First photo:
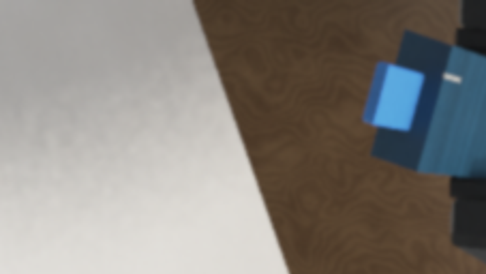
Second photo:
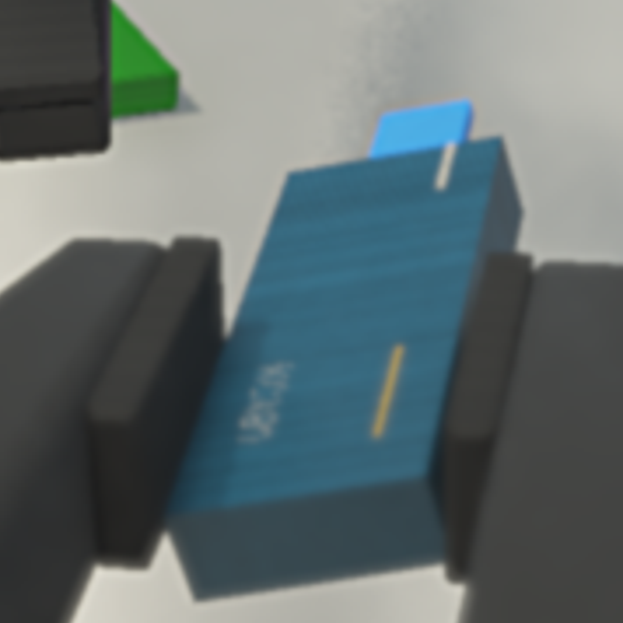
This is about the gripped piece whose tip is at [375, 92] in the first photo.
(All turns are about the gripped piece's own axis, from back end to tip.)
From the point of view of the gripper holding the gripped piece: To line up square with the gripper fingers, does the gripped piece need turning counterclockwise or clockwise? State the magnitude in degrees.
14° clockwise

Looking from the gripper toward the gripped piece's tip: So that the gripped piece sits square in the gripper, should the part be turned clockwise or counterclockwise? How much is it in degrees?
14° clockwise

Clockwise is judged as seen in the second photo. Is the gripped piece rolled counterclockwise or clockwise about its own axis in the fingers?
counterclockwise

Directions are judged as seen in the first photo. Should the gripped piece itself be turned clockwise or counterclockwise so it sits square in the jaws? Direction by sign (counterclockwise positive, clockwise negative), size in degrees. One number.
14
